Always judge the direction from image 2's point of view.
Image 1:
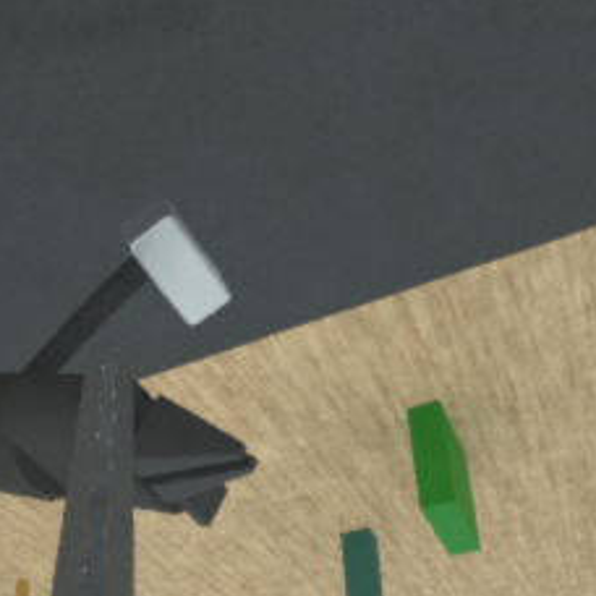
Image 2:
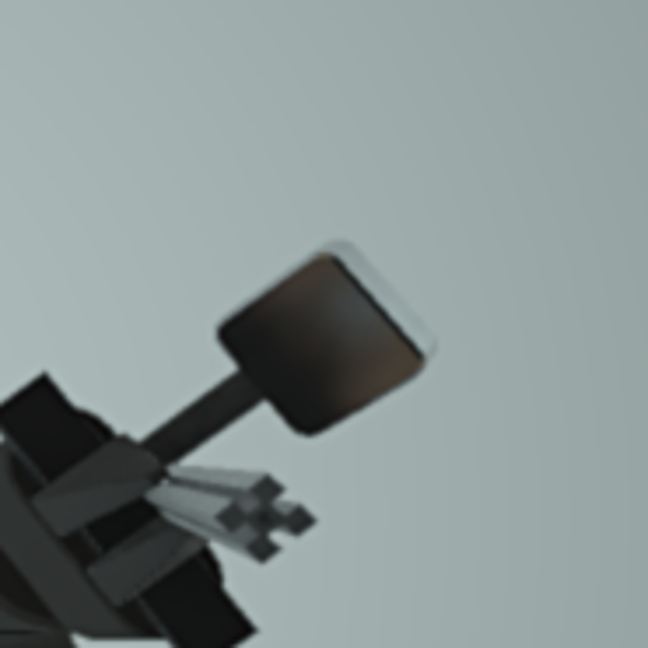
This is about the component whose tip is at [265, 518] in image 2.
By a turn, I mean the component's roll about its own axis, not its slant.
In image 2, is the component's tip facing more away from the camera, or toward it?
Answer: Toward
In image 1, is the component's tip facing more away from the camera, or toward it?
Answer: Away
